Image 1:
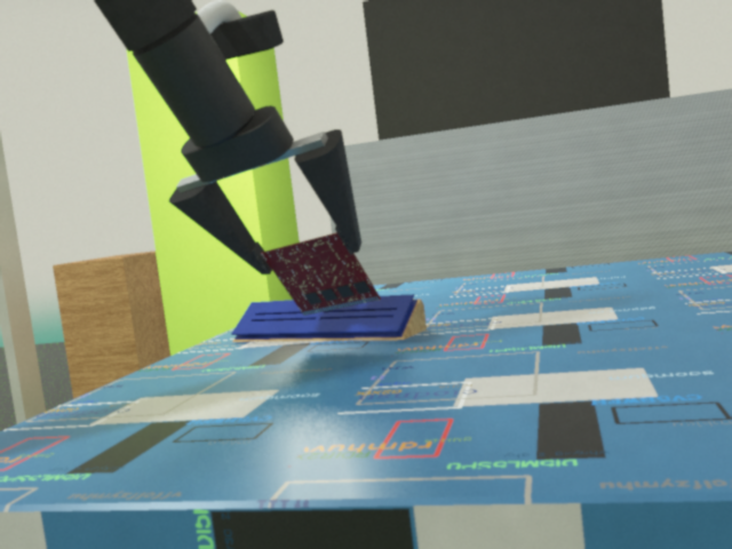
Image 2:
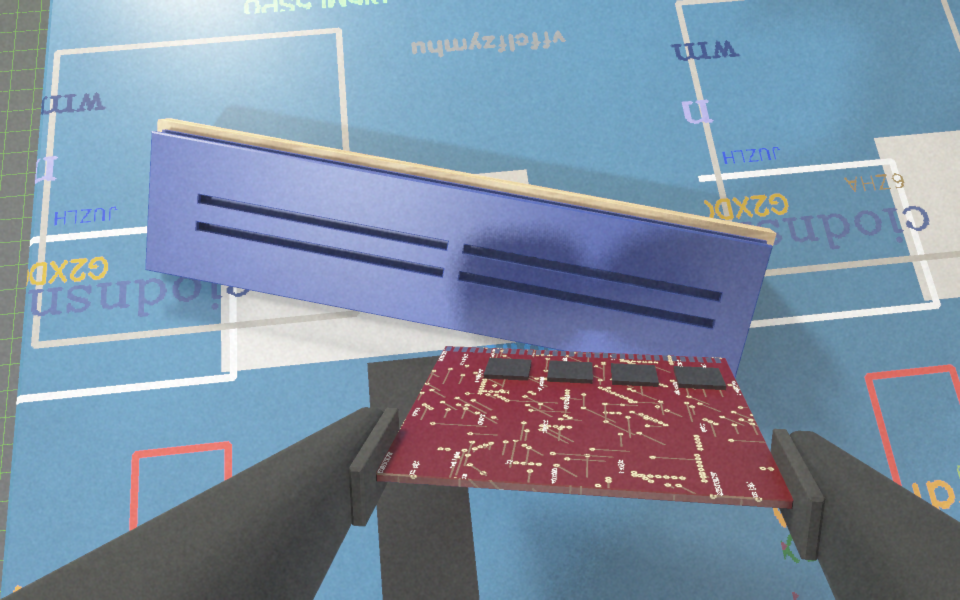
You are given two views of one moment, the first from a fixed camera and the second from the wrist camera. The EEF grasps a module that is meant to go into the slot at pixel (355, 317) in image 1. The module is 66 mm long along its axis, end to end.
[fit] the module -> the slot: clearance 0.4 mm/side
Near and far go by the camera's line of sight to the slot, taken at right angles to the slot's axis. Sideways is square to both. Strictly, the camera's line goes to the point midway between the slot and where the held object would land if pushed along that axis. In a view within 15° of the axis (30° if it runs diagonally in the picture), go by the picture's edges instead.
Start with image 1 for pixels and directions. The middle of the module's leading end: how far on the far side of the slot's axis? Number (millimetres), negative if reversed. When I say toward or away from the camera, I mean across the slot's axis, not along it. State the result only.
-6.4
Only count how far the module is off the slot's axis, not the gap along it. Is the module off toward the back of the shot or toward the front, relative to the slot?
Toward the front
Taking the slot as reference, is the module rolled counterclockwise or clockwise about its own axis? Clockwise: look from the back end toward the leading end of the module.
Counterclockwise
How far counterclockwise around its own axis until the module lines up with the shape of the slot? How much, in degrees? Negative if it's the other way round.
-10
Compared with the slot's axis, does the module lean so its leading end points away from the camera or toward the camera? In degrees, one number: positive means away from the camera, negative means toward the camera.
-1
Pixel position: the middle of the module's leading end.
(341, 307)
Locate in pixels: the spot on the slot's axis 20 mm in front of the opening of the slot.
(345, 298)
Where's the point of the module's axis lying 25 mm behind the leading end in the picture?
(326, 283)
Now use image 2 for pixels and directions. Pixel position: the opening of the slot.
(585, 300)
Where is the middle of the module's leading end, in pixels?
(582, 354)
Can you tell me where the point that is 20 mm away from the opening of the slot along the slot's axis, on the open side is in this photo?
(588, 323)
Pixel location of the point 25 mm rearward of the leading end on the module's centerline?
(580, 394)
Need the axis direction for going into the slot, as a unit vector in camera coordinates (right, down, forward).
[0.10, -0.27, 0.96]
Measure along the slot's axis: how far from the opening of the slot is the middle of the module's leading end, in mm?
19.2 mm
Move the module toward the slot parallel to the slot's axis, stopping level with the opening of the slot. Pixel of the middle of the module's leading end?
(580, 330)
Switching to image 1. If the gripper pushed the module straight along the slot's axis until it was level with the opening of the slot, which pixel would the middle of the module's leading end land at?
(352, 324)
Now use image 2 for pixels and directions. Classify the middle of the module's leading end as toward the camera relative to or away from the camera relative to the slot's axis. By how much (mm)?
Away, 8.1 mm
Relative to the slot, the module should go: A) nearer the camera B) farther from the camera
A
